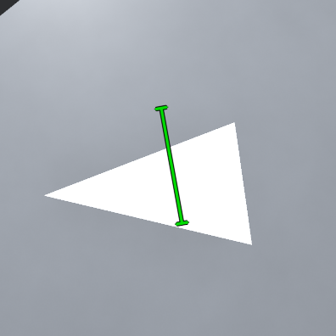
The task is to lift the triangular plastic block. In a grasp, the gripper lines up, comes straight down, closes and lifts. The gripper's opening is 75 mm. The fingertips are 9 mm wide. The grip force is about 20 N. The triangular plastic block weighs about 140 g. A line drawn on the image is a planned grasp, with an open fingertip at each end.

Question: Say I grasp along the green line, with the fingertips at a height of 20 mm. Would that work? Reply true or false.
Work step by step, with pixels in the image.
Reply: Open fingertips: (161, 108) and (182, 223)
Way in: a finger hits the triangular plastic block at (189, 230).
Answer: false
